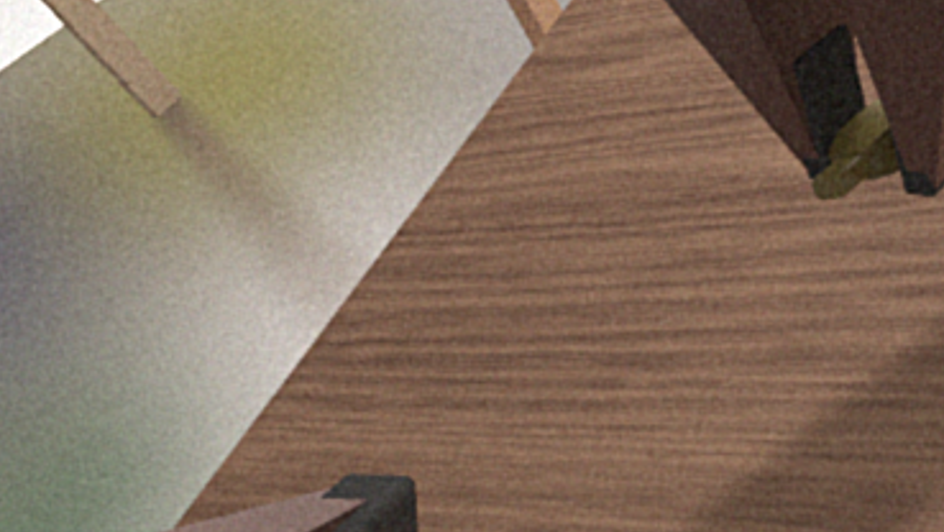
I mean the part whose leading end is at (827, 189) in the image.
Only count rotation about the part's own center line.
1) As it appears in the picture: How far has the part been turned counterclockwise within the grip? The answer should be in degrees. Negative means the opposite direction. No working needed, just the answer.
14
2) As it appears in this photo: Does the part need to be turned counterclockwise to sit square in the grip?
no
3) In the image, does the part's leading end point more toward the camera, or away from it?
toward
